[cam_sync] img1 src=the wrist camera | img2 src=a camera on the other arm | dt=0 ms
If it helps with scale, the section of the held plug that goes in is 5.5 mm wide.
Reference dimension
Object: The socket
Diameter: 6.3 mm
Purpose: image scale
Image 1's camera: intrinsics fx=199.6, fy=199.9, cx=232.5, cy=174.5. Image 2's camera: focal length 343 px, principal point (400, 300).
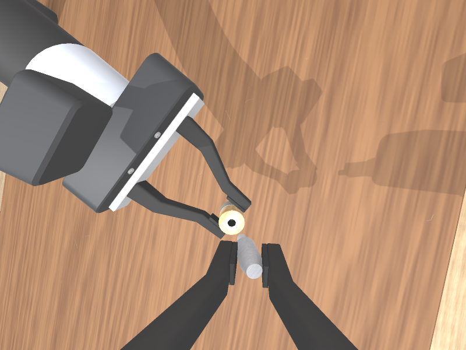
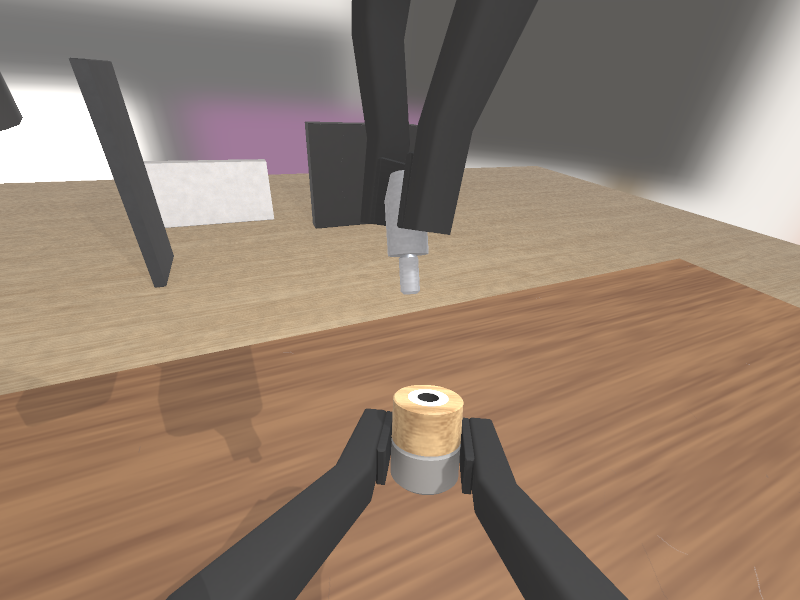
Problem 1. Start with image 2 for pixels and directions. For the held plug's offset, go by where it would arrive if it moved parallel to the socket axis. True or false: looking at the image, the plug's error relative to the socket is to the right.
False
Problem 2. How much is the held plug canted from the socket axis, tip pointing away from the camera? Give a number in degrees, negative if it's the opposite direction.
-4
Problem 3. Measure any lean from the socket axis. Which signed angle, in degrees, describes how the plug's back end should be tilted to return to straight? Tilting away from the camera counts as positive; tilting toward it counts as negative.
-4°
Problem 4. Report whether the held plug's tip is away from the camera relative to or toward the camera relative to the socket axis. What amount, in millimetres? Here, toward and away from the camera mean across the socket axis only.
Away, 1.9 mm
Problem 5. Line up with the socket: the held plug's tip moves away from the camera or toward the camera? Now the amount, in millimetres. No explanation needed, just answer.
Toward, 1.9 mm
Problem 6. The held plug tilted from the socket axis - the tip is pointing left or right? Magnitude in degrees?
Right, 6°
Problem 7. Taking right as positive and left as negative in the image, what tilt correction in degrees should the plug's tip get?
-6°
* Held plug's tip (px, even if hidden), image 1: (241, 237)
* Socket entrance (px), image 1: (231, 222)
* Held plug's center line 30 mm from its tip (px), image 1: (252, 266)
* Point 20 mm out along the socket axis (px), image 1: (232, 235)
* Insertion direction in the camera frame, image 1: [-0.02, -0.20, 0.98]
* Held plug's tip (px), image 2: (410, 293)
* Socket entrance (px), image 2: (428, 397)
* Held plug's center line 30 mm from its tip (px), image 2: (404, 186)
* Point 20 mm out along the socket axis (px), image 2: (431, 329)
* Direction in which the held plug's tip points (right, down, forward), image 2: [0.06, 1.00, 0.05]
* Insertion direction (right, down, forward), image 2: [-0.04, 0.99, 0.13]
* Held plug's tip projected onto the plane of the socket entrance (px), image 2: (405, 393)
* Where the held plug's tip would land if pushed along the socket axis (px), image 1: (238, 218)
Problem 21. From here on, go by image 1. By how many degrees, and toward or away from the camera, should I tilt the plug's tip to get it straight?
2 degrees, toward the camera.
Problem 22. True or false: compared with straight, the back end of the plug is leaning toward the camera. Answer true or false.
true
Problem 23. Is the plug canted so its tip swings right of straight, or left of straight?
Left
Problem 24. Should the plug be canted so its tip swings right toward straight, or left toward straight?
Right
